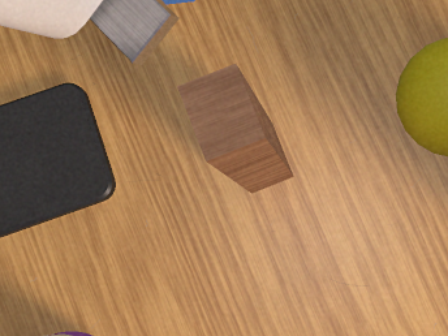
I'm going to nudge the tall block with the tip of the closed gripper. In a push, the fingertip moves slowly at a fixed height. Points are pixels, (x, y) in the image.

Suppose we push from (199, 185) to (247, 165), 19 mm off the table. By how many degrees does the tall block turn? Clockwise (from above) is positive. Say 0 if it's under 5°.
-19
